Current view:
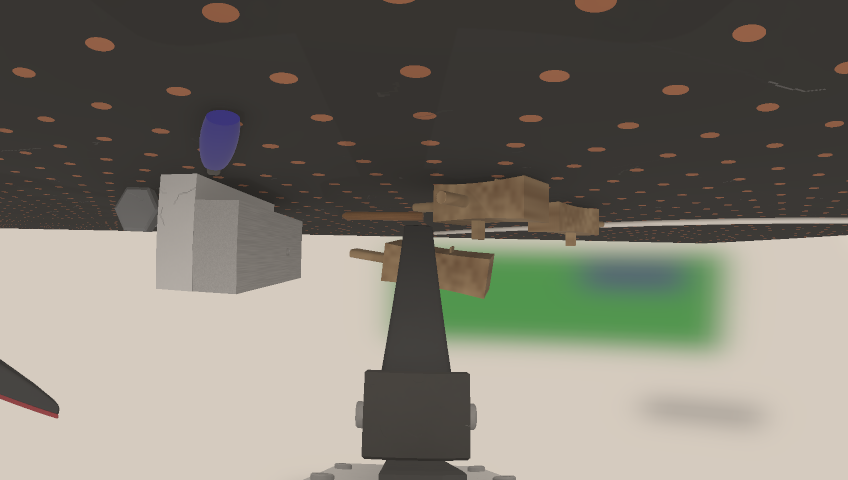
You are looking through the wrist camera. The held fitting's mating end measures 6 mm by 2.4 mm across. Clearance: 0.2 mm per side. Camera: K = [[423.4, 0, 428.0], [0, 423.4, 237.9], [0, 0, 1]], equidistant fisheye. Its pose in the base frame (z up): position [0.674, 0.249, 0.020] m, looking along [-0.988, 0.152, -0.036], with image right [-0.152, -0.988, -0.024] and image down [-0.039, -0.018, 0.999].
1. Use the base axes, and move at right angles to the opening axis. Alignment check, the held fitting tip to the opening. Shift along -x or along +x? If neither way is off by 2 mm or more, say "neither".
-x

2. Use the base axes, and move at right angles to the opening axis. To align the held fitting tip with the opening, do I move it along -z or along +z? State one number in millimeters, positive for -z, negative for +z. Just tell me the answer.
-0.6

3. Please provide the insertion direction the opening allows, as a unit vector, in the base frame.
[0.22, 0.98, 0.00]

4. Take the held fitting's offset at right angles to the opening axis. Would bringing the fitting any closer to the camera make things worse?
Yes

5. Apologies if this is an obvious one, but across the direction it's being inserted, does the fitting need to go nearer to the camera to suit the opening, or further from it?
further

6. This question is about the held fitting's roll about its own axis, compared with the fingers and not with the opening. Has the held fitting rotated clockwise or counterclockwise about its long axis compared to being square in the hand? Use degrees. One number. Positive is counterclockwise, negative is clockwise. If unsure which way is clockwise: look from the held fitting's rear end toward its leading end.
33

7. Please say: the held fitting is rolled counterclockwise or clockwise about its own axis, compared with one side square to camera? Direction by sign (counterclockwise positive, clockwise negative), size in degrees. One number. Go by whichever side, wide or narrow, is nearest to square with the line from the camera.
10

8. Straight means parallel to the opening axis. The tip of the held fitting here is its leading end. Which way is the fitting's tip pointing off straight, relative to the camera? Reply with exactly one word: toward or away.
away

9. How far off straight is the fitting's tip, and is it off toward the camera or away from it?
17°, away from the camera

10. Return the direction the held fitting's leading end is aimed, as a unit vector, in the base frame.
[-0.07, 0.99, -0.13]

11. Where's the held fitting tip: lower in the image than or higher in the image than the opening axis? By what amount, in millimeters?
0.4 mm higher

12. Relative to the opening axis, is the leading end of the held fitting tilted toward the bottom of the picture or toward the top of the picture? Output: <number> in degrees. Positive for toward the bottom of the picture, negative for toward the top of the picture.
-8

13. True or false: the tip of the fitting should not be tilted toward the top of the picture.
True
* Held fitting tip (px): [353, 252]
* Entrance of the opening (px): [288, 251]
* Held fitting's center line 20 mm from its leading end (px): [417, 263]
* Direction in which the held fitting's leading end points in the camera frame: [-0.96, -0.15, 0.23]
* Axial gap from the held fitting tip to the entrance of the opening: 30.4 mm
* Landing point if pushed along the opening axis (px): [256, 249]
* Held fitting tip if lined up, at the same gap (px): [363, 254]
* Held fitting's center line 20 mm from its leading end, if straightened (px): [420, 254]
